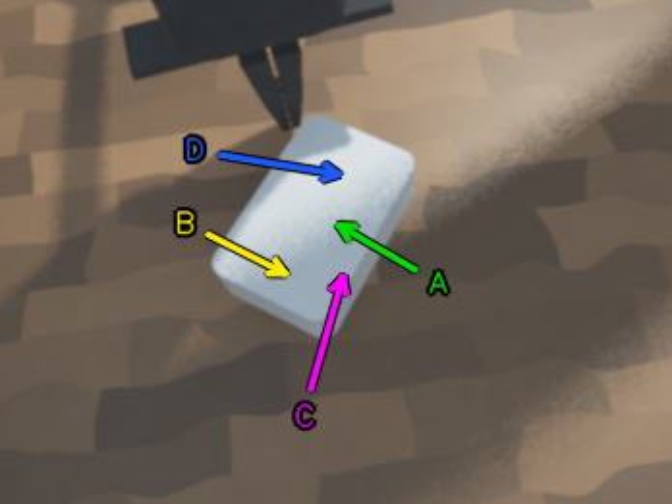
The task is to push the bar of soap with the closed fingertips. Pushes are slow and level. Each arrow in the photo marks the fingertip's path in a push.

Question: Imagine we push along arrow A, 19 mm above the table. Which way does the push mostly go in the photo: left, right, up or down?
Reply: left

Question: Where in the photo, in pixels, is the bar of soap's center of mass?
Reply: [320, 222]

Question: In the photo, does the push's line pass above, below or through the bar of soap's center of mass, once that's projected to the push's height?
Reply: Through it

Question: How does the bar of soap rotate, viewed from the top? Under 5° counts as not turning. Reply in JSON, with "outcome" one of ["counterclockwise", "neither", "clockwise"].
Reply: {"outcome": "neither"}
